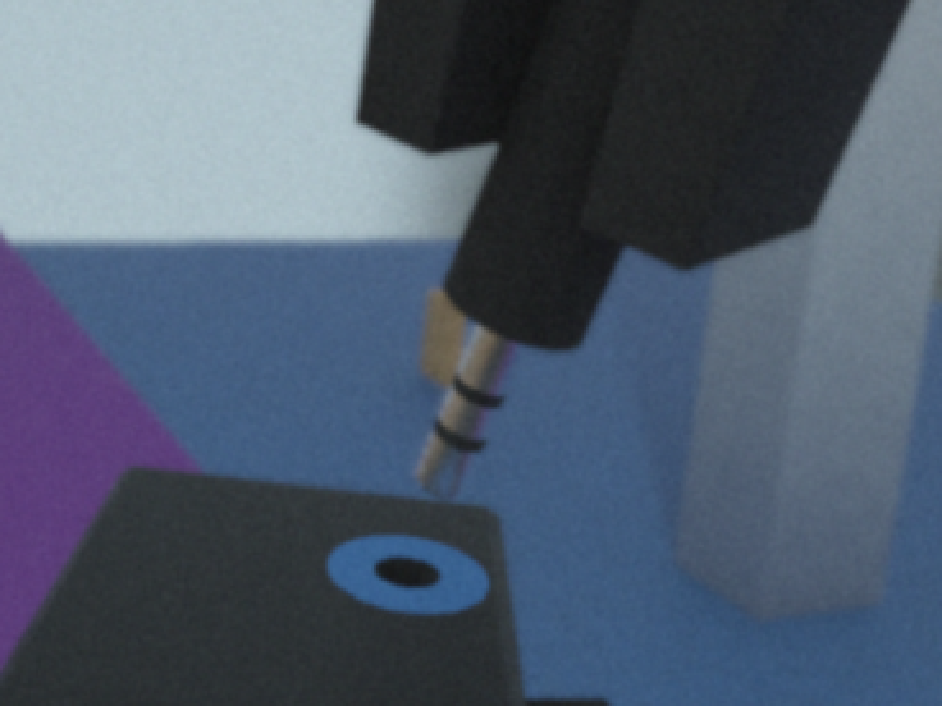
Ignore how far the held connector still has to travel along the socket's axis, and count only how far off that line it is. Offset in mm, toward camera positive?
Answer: -5.9 mm
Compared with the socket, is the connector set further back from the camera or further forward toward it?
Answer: Further back
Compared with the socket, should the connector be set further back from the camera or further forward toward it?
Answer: Further forward
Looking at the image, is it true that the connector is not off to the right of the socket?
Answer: No
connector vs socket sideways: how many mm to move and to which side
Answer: 1.6 mm, left
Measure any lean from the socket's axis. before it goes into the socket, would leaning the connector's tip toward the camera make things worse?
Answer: no
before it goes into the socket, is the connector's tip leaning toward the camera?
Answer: no
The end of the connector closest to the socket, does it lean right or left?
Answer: It leans left.
